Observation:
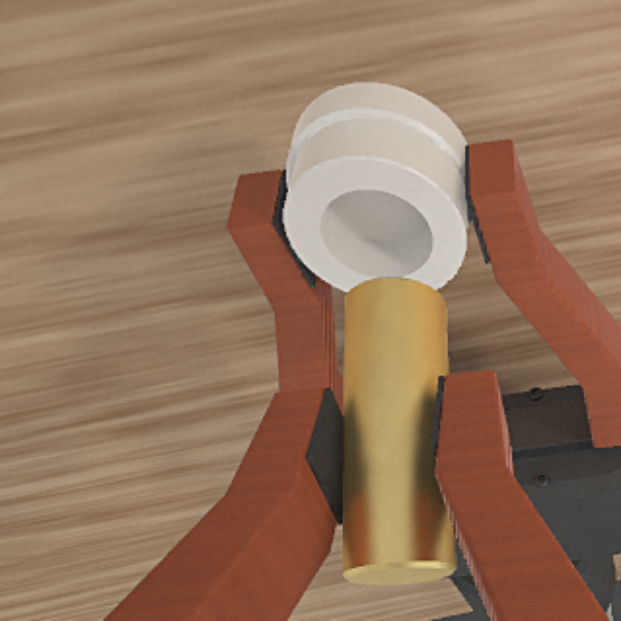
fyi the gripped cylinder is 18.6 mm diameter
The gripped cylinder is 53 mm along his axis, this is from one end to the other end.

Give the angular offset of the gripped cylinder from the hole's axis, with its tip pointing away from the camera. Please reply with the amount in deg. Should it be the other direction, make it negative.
-17
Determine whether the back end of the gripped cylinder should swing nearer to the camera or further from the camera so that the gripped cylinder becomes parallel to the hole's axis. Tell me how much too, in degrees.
Nearer, 17°
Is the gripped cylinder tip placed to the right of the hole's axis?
Yes
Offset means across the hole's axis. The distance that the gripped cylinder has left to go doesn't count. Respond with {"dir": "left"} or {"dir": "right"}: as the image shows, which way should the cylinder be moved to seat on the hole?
{"dir": "left"}
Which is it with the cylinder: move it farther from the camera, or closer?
Move it closer to the camera, 3.7 mm.
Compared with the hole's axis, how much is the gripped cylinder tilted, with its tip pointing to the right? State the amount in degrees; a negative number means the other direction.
-6
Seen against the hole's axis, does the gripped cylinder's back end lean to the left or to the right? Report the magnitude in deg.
Right, 6°
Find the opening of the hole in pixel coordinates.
(377, 236)
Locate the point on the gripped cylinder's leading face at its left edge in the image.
(349, 296)
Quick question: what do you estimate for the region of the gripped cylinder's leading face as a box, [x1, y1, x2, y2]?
[349, 277, 441, 321]
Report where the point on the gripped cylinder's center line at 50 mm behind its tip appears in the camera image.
(400, 558)
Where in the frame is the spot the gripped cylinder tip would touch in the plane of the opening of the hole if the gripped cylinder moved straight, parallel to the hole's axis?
(400, 256)
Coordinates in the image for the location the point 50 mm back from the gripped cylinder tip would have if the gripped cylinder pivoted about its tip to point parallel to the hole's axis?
(374, 525)
